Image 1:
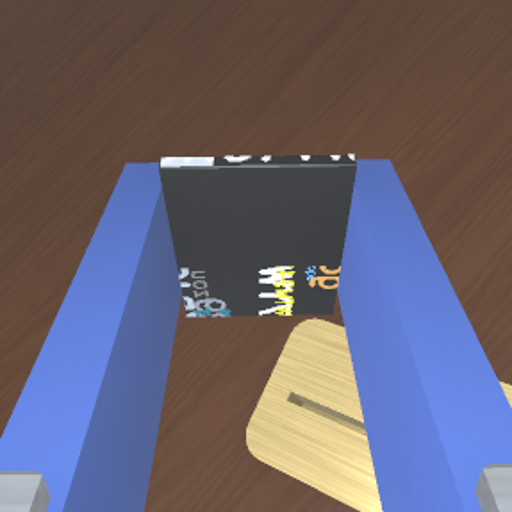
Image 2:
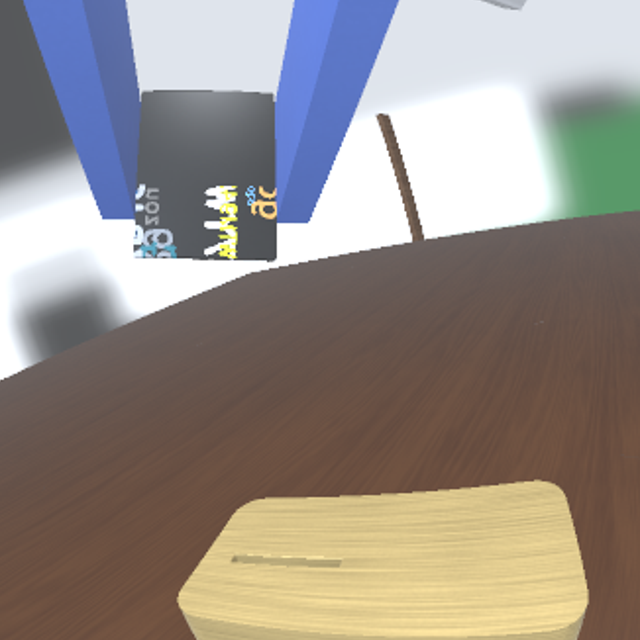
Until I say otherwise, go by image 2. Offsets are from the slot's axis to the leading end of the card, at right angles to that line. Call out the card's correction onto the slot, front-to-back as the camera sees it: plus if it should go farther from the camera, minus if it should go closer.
-2.2 mm
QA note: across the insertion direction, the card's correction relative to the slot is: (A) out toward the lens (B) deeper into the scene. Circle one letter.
A
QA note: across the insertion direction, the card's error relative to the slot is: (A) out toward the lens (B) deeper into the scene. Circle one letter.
B
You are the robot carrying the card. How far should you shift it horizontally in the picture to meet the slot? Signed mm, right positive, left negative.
-2.5 mm
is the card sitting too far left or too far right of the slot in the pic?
too far right
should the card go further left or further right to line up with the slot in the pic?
further left
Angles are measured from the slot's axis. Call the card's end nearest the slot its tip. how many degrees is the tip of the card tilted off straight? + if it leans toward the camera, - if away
+11°
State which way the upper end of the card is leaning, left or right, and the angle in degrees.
Right, 19 degrees
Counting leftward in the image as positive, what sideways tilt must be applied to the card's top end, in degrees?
19°
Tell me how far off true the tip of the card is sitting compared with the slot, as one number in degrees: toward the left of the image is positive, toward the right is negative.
19°
